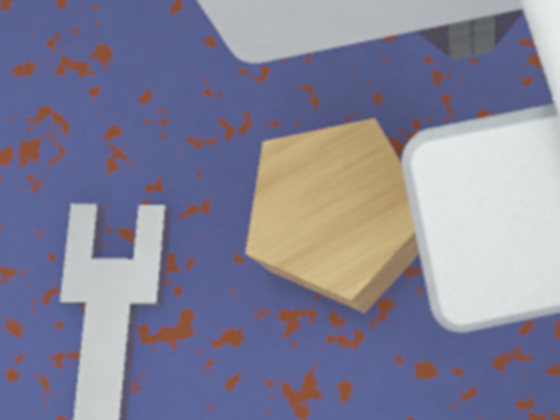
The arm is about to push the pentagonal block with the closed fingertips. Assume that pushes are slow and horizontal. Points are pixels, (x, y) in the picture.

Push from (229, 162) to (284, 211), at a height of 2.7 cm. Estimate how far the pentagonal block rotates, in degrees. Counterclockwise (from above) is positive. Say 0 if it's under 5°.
14
